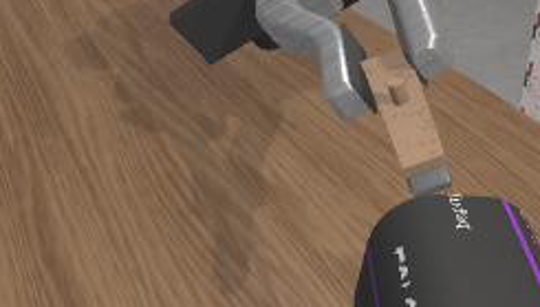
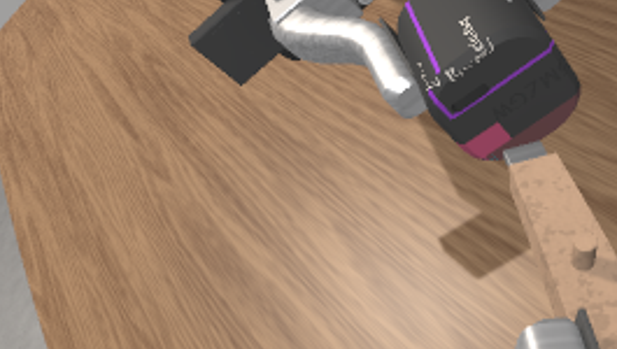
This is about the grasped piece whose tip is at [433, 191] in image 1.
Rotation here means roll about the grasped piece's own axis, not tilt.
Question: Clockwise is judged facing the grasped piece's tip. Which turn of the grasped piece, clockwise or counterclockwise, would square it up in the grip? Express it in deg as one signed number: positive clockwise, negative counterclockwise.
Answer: -12
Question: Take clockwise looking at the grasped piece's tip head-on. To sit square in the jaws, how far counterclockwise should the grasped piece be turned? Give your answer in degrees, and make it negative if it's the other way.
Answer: 12
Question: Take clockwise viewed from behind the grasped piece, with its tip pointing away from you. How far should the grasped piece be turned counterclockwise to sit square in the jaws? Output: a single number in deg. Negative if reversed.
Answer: -12
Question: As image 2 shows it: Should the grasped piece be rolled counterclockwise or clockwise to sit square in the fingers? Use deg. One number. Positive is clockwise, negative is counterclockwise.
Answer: 12
